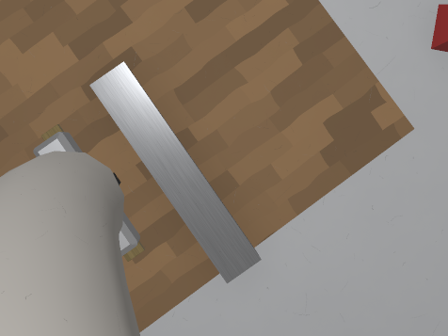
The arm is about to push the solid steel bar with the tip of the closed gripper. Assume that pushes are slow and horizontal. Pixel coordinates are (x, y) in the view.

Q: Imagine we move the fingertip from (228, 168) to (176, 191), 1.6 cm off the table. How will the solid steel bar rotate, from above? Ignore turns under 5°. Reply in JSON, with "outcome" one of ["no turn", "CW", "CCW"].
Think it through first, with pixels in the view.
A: In the view, it goes mostly left.
The center of mass is at (175, 170).
The push's line passes below the center of mass.
Pushing left, below the center of mass, turns it clockwise.
Answer: {"outcome": "CW"}
